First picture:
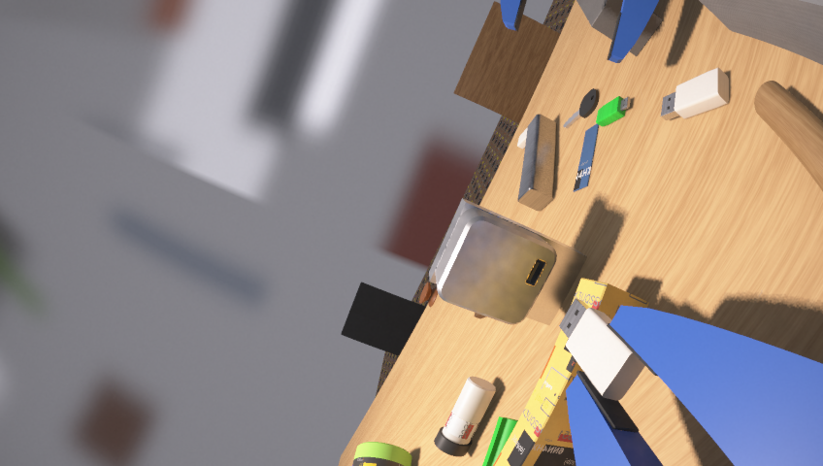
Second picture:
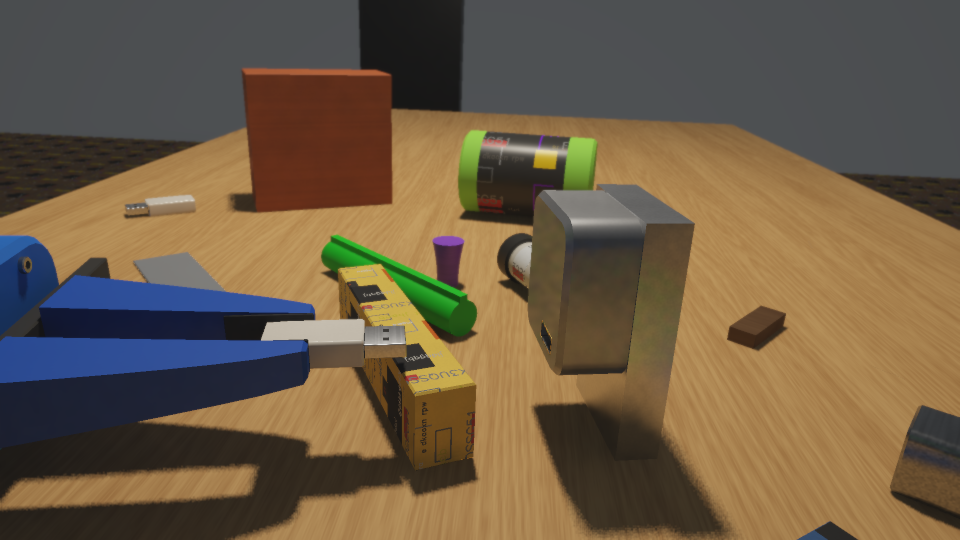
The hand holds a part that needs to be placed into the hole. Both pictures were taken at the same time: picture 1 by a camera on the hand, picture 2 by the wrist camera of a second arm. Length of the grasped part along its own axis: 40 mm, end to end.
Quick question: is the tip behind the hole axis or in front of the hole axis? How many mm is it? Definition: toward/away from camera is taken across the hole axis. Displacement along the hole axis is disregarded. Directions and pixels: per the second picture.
in front, 0.1 mm

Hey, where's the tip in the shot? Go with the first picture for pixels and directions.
[571, 313]

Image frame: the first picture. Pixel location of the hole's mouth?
[535, 272]

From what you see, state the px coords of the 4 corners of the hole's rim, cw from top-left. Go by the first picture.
[537, 258], [546, 262], [534, 286], [525, 282]

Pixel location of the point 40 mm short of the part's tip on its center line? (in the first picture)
[625, 377]

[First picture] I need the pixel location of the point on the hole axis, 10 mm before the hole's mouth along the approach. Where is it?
[542, 280]

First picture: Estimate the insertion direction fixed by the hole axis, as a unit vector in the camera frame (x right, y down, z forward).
[0.01, -0.25, 0.97]

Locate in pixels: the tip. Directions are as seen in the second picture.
[405, 340]

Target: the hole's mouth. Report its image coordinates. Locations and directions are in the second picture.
[546, 337]

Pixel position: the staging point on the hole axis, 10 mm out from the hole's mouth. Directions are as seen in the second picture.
[513, 338]

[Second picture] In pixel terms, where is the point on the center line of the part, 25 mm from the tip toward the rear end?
[318, 343]

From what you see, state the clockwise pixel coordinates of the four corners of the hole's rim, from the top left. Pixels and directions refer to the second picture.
[542, 320], [551, 339], [550, 354], [540, 335]

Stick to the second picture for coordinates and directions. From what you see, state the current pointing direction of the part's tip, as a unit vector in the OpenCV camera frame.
[0.99, -0.02, 0.15]

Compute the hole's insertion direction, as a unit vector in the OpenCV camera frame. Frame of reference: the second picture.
[0.99, -0.01, 0.13]

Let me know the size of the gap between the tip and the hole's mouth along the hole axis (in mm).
42.4 mm

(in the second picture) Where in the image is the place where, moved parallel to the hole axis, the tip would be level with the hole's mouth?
[546, 337]

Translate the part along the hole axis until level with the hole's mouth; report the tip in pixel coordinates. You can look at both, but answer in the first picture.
[535, 272]

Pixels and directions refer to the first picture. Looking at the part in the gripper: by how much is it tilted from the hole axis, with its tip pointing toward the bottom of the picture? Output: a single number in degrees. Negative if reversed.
1

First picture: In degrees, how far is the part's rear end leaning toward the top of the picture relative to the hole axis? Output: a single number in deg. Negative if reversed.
1
